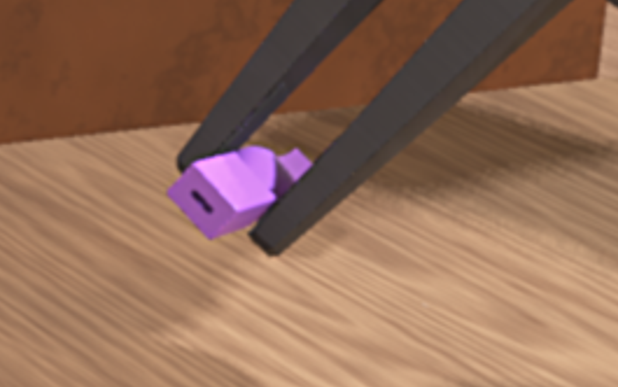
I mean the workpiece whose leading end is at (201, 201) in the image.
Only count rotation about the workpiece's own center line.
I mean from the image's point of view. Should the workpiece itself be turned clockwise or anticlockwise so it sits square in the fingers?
Anticlockwise
